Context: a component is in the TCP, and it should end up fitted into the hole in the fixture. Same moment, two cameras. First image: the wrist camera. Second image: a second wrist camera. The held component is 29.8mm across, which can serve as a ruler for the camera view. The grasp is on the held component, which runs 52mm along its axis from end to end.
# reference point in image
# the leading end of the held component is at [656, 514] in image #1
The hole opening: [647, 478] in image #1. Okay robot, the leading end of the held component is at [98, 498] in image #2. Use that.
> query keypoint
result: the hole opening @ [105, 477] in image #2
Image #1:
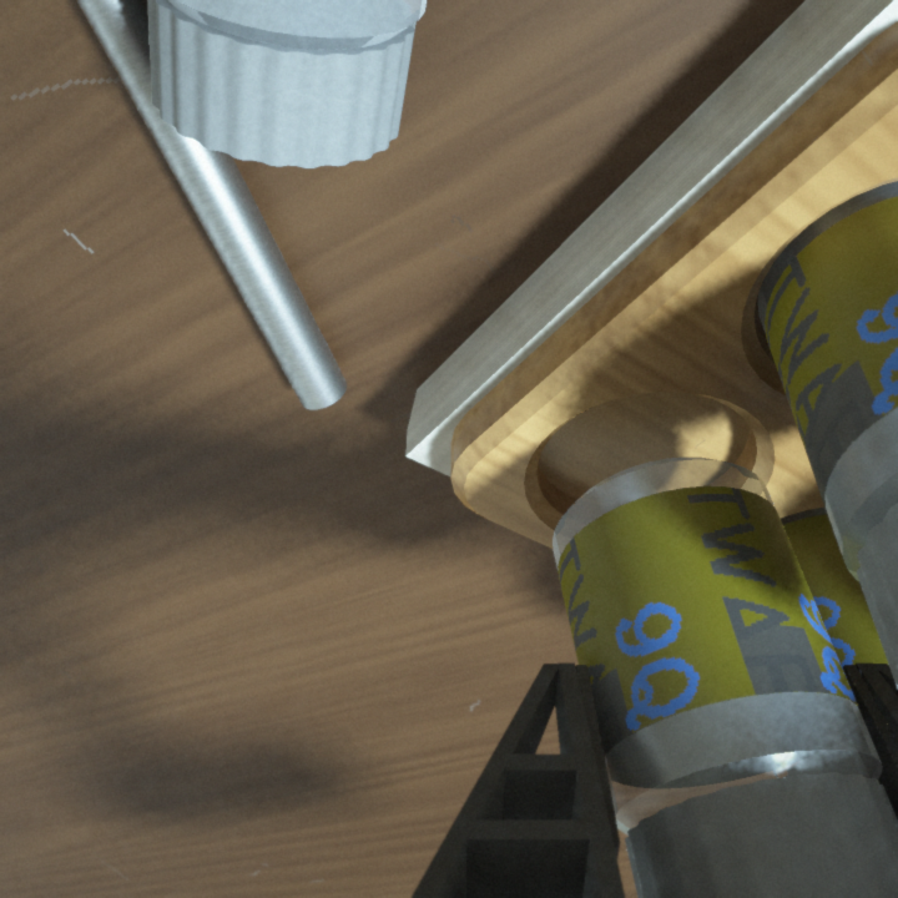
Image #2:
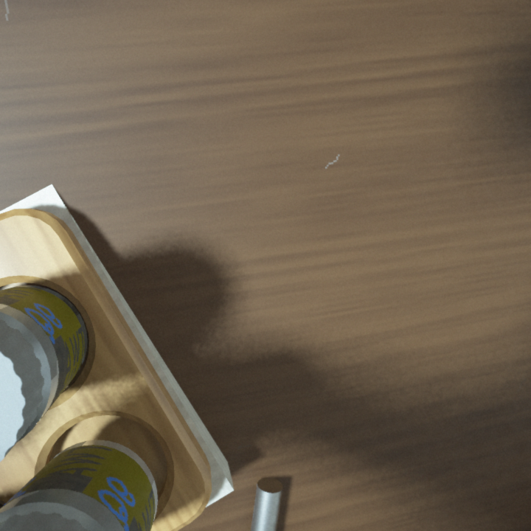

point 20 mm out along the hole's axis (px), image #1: [669, 597]
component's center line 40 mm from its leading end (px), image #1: [750, 813]
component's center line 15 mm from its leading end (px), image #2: [80, 526]
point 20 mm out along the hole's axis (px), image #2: [90, 518]
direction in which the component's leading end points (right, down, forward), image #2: [-0.05, 0.03, 1.00]
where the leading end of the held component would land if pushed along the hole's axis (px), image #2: [103, 483]
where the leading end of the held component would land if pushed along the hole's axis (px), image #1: [647, 471]
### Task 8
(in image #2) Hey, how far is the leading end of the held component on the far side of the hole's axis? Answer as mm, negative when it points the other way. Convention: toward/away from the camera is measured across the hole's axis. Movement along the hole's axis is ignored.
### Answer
2
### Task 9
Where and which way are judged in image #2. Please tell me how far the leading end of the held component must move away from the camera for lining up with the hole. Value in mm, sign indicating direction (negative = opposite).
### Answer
-2
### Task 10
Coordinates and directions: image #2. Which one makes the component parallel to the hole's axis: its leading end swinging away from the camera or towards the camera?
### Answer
towards
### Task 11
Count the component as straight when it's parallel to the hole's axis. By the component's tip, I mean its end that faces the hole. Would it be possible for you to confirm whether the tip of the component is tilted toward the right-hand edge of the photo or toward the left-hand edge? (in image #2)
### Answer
It is tilted toward the right-hand edge.
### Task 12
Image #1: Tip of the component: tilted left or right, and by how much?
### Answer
Left by 6°
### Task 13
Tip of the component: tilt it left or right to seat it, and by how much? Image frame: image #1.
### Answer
Right by 6°
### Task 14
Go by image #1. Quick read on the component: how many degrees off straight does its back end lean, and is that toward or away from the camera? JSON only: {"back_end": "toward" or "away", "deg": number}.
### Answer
{"back_end": "away", "deg": 5}
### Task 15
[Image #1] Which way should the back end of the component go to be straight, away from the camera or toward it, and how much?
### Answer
Toward the camera, 5 degrees.
